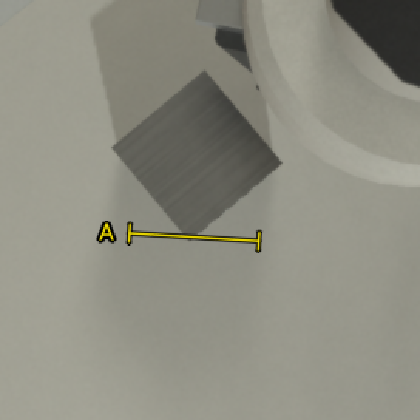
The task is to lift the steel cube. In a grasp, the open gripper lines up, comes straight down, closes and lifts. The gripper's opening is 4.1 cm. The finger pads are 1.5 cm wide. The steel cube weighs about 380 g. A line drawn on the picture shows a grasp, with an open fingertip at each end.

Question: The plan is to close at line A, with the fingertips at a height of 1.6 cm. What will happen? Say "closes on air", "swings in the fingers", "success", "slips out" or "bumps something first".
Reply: slips out
